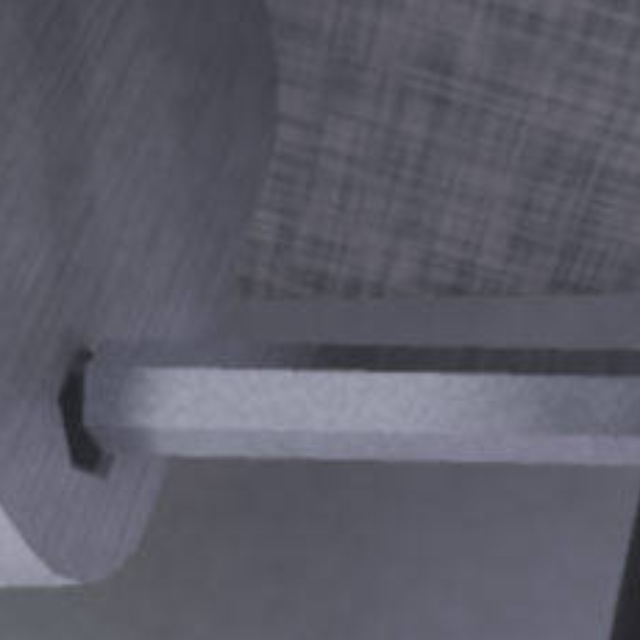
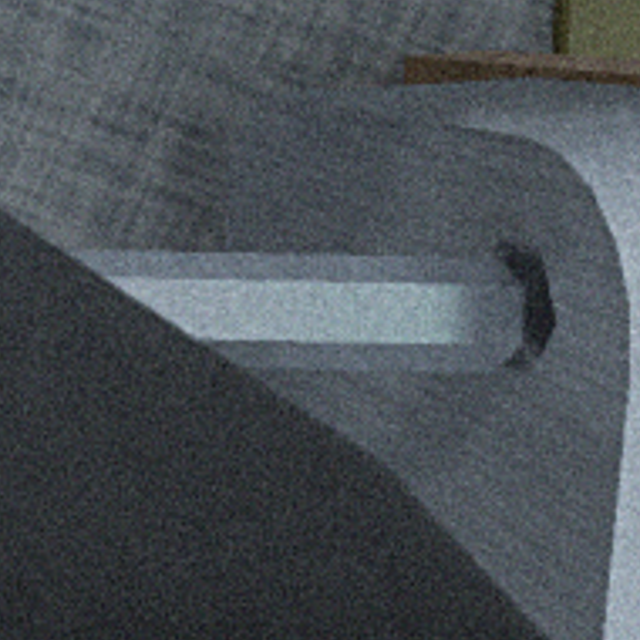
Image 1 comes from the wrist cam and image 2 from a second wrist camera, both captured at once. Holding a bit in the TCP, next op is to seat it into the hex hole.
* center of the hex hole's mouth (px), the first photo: (93, 414)
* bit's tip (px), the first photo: (98, 396)
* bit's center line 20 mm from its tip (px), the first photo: (394, 402)
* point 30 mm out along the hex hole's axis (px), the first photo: (534, 398)
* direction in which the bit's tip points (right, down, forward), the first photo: [-1.00, -0.02, 0.02]
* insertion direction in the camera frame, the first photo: [-1.00, 0.03, 0.08]
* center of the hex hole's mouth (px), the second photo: (514, 306)
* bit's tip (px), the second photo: (500, 315)
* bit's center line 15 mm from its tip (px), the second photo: (272, 311)
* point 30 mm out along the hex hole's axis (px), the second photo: (55, 333)
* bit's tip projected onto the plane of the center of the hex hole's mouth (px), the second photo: (506, 315)
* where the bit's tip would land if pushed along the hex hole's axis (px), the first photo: (92, 397)
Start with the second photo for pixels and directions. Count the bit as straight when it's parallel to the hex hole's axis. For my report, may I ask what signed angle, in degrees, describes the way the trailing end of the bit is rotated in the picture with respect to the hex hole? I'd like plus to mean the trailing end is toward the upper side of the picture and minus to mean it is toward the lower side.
+5°
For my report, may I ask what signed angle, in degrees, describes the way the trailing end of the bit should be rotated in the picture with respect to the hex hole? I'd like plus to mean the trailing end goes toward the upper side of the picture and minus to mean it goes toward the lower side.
-5°
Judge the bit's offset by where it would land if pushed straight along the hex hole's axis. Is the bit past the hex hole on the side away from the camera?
Yes
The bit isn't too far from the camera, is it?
Yes, it is.
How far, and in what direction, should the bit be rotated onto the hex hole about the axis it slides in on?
17 degrees counterclockwise
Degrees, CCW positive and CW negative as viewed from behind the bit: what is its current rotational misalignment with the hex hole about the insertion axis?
-17°
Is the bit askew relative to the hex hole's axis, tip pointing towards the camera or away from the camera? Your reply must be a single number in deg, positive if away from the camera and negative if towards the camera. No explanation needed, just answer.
1
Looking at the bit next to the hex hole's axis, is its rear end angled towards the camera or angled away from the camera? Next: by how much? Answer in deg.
1° towards
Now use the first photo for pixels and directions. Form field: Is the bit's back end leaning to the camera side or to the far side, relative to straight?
The back end leans 3° to the far side.
